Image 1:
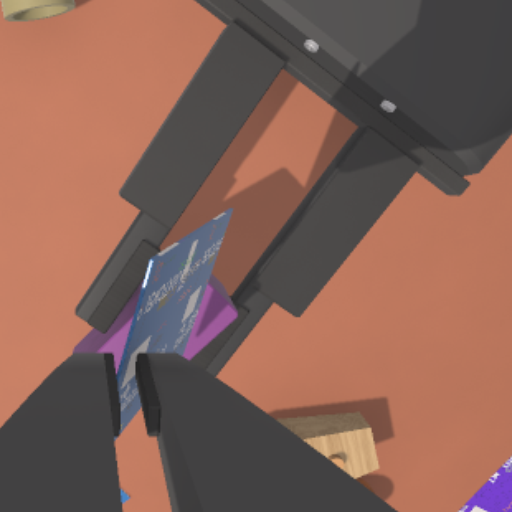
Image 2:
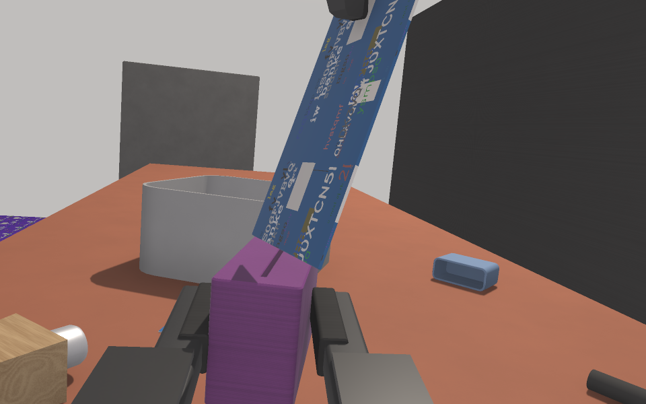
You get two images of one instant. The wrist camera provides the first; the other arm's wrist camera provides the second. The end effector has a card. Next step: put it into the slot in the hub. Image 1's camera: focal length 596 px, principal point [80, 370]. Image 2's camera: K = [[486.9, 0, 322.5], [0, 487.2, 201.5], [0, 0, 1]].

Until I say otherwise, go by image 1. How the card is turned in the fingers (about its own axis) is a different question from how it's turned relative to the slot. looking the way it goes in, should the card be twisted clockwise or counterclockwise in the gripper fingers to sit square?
counterclockwise
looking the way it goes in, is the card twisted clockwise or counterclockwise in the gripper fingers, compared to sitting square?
clockwise
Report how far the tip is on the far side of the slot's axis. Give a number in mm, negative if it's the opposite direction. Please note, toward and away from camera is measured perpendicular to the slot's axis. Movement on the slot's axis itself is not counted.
-23.8
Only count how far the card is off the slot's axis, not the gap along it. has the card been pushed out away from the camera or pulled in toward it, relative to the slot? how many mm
pulled in toward the camera, 23.8 mm
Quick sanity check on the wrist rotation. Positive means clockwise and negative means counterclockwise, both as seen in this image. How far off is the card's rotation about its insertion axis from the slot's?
-29°
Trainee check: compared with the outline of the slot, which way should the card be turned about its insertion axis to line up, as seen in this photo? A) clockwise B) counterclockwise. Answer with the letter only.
A
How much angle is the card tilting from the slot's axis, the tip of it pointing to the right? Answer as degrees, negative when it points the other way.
19
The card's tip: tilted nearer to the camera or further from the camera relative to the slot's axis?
further
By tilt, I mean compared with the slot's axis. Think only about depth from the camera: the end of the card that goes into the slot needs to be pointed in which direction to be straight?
Toward the camera
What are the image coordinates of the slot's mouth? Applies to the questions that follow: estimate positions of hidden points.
[145, 351]
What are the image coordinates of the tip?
[205, 285]
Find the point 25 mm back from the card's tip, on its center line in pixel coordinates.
[187, 303]
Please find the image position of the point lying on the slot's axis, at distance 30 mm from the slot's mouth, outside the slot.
[147, 383]
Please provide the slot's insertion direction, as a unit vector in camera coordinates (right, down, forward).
[0.08, -0.39, 0.92]
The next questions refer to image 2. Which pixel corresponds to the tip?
[280, 249]
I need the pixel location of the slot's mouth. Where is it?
[277, 254]
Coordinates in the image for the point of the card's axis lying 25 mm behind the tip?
[309, 169]
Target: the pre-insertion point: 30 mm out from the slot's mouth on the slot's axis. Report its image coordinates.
[284, 173]
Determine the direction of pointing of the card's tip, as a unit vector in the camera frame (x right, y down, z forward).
[-0.34, 0.94, -0.07]
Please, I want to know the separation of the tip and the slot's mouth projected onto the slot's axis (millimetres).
11.0
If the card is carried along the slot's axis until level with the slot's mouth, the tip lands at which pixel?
[277, 285]
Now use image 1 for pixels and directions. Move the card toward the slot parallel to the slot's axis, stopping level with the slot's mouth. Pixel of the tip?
[202, 277]
